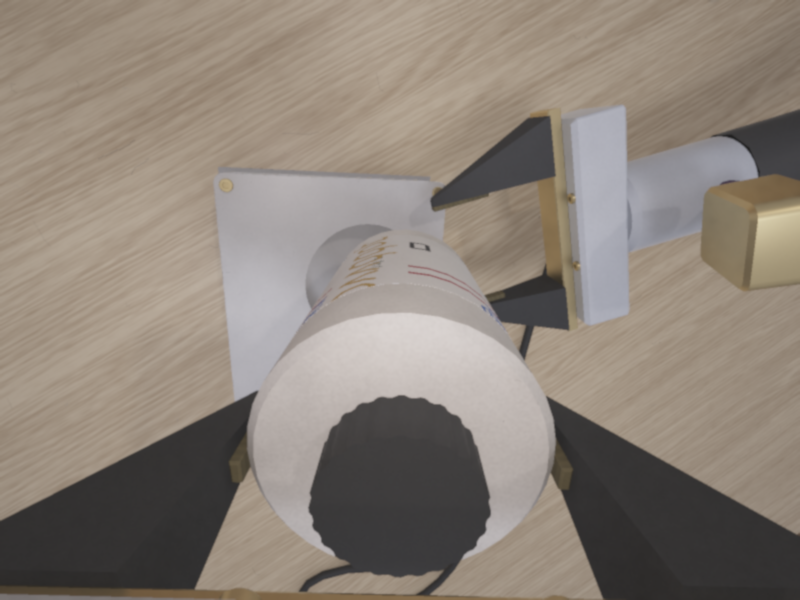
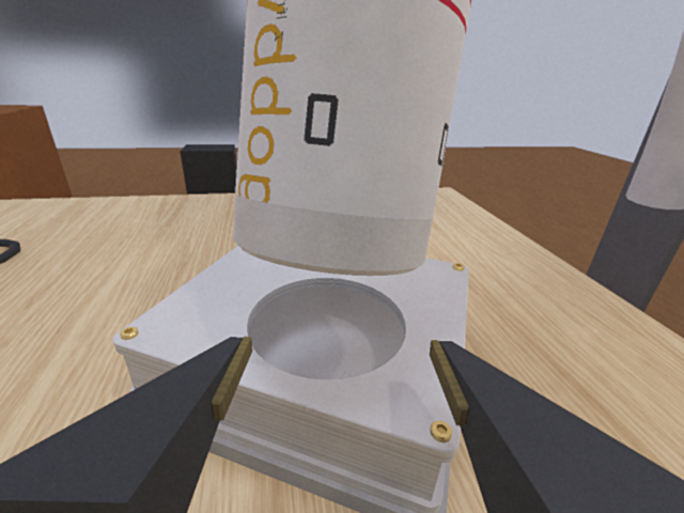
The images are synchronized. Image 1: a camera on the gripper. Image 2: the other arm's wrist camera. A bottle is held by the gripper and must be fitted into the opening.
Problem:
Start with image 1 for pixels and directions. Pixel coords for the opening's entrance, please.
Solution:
(366, 284)
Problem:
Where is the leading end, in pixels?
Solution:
(403, 298)
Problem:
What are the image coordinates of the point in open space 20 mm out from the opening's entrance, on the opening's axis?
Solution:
(374, 295)
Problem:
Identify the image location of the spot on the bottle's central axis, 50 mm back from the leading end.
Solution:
(402, 344)
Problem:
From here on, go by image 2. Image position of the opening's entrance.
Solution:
(327, 318)
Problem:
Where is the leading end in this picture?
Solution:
(329, 250)
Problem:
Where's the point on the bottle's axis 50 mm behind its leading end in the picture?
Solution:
(348, 95)
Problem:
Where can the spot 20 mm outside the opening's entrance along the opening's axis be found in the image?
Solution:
(328, 278)
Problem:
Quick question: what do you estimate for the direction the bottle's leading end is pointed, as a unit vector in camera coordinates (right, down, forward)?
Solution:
[-0.12, 0.97, 0.21]
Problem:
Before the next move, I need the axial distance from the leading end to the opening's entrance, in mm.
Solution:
37.6 mm
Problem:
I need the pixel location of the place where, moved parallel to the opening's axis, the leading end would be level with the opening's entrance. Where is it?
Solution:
(327, 335)
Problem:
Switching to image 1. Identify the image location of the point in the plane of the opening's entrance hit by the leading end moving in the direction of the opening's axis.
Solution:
(384, 277)
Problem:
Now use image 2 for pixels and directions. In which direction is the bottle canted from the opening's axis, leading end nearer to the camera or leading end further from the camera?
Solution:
Nearer
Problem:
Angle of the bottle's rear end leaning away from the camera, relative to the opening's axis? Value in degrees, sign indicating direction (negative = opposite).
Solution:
16
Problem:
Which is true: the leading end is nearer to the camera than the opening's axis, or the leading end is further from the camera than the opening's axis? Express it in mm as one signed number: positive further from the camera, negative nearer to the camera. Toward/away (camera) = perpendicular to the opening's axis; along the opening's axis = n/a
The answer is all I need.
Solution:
-10.3
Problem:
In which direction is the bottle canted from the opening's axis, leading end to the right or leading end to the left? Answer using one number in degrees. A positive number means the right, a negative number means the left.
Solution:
-5
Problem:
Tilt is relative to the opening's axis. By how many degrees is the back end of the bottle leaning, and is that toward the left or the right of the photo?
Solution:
5°, toward the right.
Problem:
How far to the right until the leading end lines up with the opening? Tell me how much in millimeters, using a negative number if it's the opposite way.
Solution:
-0.2
